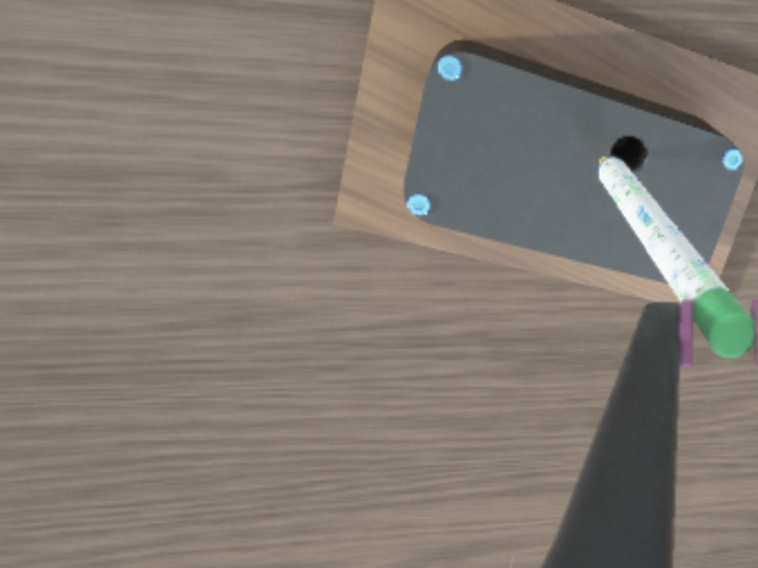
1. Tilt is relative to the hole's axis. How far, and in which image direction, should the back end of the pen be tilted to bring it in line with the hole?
2° to the left
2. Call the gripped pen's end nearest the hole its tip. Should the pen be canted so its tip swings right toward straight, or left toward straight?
Right
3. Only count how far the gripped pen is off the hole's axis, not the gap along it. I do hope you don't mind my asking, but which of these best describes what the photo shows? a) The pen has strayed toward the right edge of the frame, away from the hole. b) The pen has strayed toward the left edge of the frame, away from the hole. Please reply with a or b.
b
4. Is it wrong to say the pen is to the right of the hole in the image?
Yes
